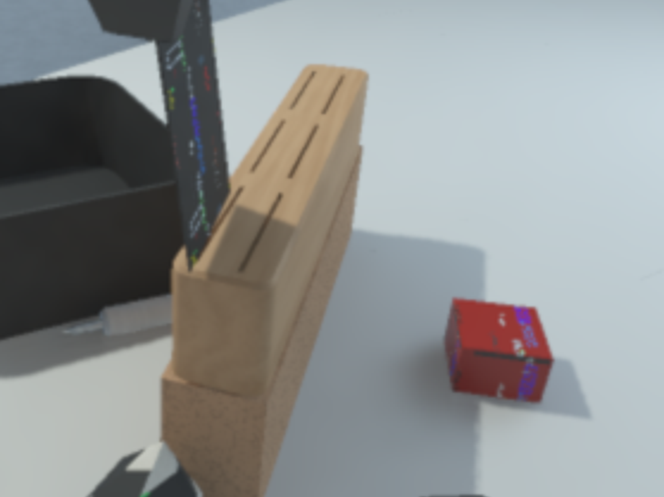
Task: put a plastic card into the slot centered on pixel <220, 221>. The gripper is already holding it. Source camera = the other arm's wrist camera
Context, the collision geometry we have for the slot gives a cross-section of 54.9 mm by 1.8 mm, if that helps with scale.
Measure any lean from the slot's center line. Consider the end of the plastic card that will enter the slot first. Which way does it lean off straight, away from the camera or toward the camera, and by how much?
Toward the camera, 2°

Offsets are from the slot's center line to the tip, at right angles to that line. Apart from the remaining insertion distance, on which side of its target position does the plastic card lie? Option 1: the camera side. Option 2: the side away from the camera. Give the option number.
1

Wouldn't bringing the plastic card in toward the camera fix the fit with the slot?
No

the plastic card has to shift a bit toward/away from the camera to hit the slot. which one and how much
away, 12.2 mm

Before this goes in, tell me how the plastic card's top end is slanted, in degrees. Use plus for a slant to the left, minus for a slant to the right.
+9°

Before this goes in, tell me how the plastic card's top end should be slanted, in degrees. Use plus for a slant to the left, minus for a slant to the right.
-9°

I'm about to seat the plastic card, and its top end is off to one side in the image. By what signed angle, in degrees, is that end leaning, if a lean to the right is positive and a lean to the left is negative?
-9°

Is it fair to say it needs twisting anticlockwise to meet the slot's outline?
No

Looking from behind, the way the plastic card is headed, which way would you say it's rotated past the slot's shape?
Counterclockwise.

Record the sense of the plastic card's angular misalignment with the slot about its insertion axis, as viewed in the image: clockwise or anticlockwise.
anticlockwise

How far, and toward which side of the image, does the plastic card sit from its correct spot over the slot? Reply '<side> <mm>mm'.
left 2.7mm
